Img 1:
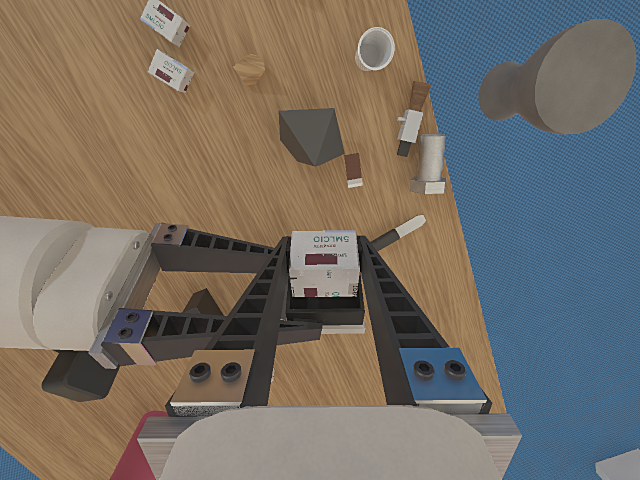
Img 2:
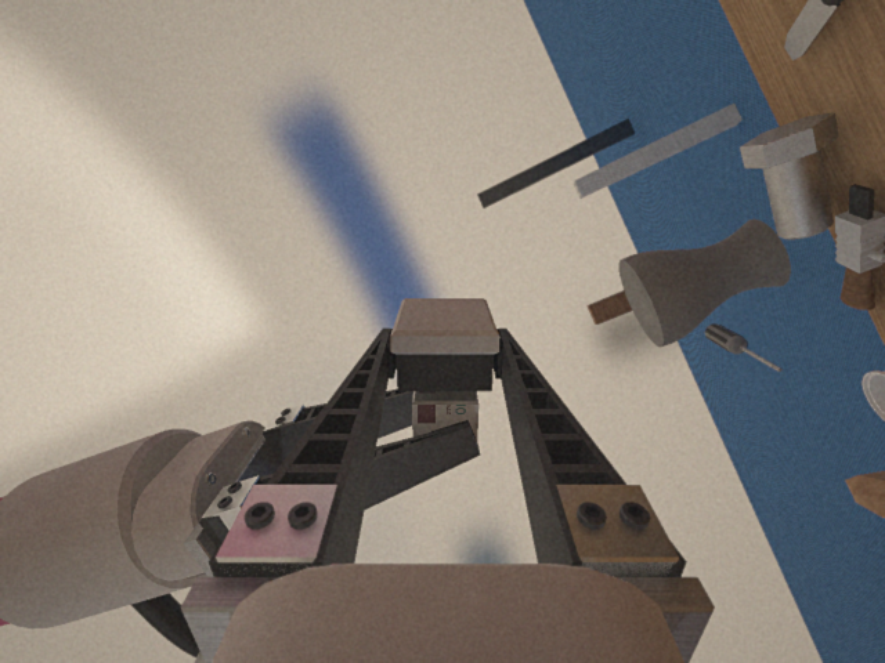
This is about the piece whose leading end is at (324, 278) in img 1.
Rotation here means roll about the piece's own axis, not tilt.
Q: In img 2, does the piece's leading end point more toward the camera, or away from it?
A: Toward

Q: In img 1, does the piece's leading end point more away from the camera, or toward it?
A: Away
